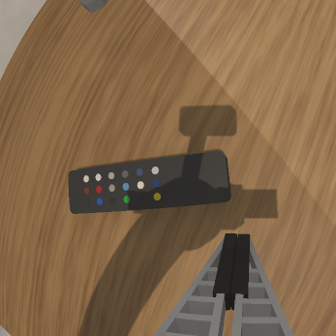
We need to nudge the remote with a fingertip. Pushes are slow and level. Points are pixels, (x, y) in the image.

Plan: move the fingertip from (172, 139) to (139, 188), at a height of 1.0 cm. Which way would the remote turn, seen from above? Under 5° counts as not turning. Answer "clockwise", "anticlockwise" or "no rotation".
clockwise
